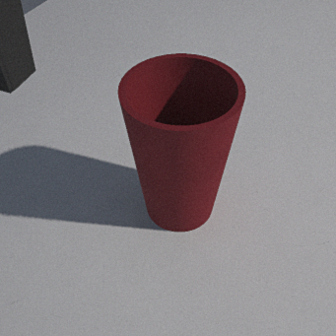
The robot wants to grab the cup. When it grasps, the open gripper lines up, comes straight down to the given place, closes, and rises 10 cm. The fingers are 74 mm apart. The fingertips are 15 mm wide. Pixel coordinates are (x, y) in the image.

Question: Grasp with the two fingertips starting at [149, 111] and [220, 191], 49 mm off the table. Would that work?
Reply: Yes.
